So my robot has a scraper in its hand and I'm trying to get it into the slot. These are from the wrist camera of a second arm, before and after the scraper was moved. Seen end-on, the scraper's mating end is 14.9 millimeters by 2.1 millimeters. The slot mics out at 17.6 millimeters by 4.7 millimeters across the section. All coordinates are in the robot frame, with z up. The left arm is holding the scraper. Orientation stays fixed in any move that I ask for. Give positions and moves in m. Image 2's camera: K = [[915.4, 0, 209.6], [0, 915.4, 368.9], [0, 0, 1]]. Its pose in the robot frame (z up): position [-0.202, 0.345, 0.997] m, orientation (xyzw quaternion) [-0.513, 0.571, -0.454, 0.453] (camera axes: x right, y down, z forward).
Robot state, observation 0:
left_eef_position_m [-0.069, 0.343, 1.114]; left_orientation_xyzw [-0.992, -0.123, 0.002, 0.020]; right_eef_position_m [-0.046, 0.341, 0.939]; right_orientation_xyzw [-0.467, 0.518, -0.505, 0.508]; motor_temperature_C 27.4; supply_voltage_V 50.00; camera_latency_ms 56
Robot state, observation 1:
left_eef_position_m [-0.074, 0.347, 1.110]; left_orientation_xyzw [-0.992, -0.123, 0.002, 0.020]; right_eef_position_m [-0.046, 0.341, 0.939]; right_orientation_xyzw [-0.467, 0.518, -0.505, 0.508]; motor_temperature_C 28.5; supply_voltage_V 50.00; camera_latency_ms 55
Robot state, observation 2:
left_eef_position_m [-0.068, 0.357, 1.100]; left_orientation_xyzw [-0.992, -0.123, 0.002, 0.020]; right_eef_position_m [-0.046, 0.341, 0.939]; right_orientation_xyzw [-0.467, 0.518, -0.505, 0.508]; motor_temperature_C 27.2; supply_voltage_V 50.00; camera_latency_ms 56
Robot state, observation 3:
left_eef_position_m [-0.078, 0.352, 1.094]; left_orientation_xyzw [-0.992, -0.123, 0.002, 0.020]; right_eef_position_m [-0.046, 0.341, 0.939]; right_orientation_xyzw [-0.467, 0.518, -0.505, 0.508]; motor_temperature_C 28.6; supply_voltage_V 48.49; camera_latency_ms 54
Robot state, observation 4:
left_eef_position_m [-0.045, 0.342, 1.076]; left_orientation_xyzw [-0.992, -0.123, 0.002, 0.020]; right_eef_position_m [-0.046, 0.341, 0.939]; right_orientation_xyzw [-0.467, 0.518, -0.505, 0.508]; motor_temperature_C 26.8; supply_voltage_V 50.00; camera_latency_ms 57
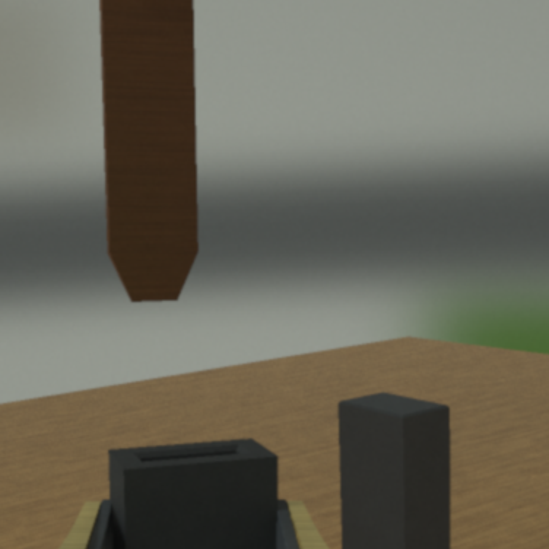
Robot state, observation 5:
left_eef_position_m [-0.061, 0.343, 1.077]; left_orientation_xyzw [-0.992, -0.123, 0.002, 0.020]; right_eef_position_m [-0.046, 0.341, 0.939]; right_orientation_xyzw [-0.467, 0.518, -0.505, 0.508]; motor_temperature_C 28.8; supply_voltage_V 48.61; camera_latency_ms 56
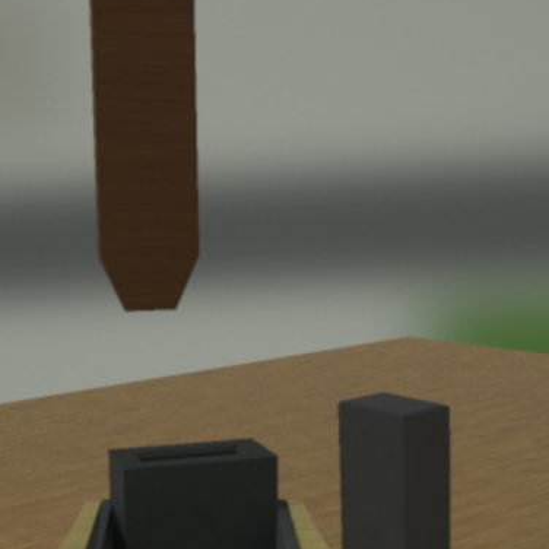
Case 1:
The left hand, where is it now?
[-0.061, 0.343, 1.077]
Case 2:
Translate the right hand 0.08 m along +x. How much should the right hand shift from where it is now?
[0.080, 0.000, 0.000]
